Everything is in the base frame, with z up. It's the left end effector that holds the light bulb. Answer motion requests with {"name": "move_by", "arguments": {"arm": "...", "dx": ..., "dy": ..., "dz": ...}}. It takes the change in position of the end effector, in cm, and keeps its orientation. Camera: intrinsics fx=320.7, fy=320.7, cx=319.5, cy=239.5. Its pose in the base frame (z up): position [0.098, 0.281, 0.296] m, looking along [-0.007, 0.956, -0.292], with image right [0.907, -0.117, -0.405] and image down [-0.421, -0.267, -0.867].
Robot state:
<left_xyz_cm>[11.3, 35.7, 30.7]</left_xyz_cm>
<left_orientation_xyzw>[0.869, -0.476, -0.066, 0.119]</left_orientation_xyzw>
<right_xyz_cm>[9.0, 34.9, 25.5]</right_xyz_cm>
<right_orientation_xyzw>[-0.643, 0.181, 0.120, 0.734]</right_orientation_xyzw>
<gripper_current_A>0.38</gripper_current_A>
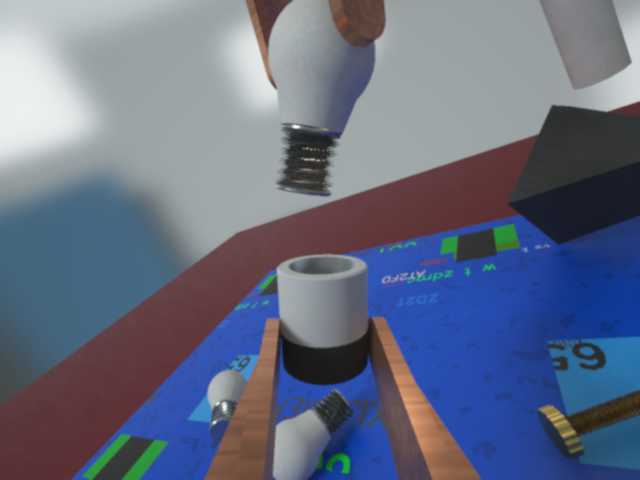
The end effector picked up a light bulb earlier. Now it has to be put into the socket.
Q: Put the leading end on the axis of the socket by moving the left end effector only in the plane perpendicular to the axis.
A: {"name": "move_by", "arguments": {"arm": "left", "dx": 0.3, "dy": -0.4, "dz": -0.1}}

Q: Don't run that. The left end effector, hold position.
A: {"name": "move_by", "arguments": {"arm": "left", "dx": 0.0, "dy": 0.0, "dz": 0.0}}
